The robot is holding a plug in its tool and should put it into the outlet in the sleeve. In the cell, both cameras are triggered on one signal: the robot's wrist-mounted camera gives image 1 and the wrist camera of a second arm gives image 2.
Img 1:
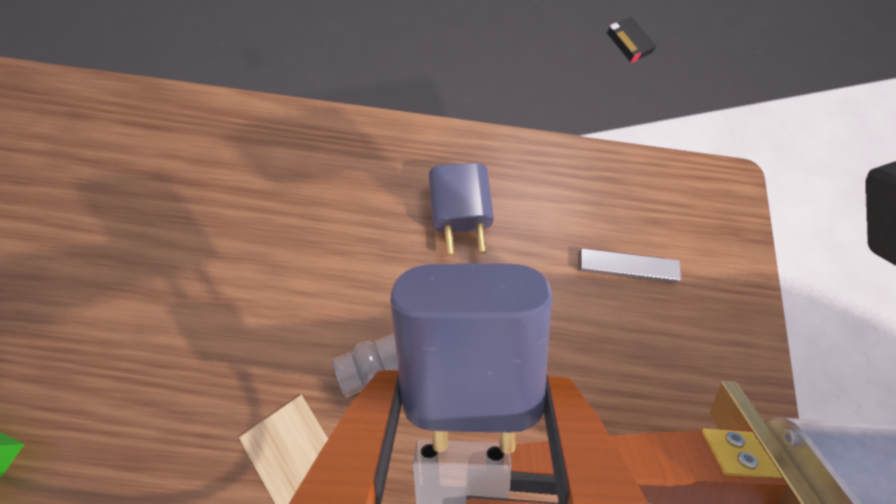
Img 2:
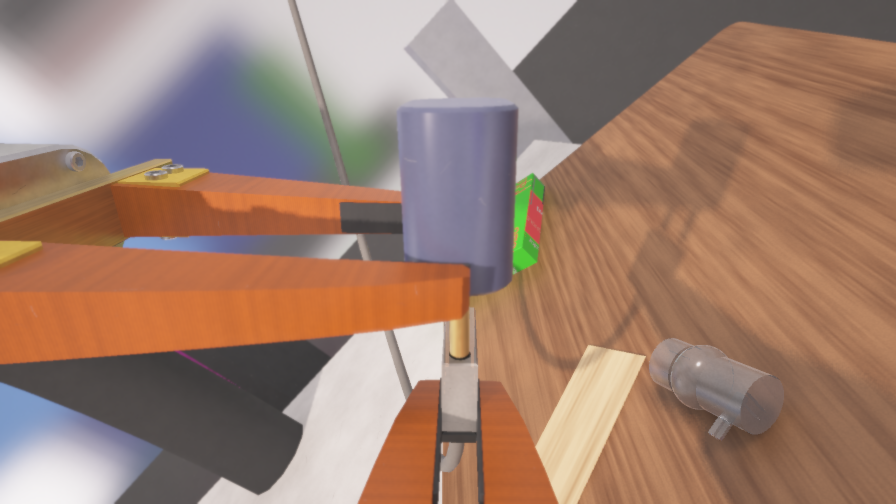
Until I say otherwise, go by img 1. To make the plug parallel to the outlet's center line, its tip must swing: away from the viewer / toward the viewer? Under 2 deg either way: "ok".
ok
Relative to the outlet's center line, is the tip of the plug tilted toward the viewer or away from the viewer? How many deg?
away, 0.9 deg
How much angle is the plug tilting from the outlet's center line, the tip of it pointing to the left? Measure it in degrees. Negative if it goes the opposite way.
-1.0
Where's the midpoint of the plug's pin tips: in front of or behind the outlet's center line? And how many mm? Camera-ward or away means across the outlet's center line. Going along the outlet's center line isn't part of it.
in front, 0.1 mm
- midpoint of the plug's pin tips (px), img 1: (473, 447)
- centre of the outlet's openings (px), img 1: (462, 452)
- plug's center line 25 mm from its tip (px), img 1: (472, 380)
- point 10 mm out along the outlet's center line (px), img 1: (461, 427)
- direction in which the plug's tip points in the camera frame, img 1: [0.04, 0.89, 0.46]
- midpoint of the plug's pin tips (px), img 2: (459, 331)
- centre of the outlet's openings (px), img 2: (460, 332)
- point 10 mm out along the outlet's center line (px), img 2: (460, 297)
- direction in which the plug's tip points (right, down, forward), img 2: [0.02, 0.93, 0.35]
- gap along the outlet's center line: 2.2 mm
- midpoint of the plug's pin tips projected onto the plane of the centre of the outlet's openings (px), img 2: (459, 339)
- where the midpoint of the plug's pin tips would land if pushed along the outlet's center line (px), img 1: (473, 452)
